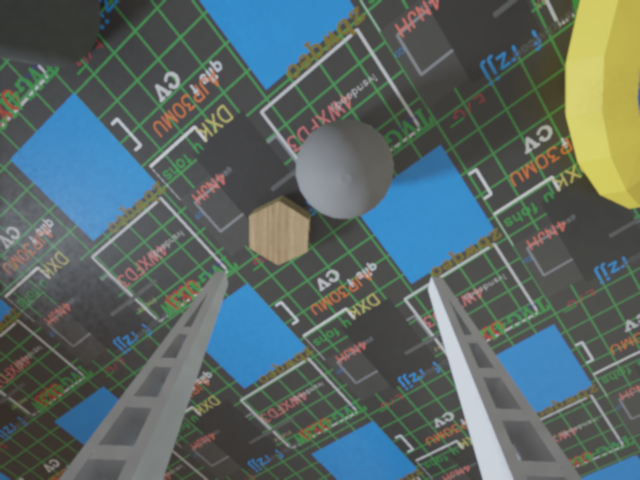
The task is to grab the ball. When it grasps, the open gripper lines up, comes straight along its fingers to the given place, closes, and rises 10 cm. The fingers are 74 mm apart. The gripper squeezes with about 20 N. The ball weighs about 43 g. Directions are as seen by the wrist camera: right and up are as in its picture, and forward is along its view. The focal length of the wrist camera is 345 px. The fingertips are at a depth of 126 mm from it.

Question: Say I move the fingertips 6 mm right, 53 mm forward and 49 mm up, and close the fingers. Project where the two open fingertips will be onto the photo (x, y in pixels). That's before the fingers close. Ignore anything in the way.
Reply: (265, 172) and (408, 174)

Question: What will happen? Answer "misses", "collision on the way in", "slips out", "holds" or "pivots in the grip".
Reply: holds
